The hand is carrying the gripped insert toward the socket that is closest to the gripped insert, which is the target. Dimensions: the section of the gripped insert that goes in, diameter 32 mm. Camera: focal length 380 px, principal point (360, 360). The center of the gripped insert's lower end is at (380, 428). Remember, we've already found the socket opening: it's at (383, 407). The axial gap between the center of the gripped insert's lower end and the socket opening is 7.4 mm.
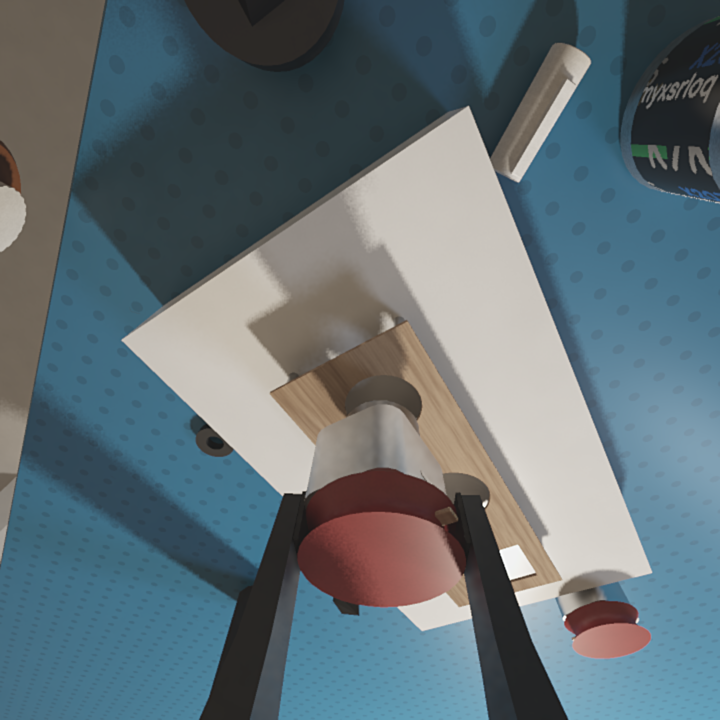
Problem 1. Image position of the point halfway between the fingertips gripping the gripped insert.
(380, 507)

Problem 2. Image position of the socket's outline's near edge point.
(382, 375)

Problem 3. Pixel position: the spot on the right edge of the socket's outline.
(422, 406)

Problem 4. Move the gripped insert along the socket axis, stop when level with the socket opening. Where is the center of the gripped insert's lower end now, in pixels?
(380, 417)

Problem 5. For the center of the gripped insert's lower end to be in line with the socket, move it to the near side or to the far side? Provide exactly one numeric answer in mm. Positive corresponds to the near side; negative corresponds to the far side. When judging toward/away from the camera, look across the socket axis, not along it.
5.5

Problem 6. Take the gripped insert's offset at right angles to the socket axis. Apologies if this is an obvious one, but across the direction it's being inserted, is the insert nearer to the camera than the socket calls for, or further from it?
further

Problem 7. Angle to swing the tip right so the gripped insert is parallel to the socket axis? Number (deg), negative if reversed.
-1

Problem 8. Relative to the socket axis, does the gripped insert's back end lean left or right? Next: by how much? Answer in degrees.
1 deg left

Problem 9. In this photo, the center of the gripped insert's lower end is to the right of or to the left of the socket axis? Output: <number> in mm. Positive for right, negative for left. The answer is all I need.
-1.4

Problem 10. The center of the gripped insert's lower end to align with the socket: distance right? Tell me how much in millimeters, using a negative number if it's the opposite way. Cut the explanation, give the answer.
1.4
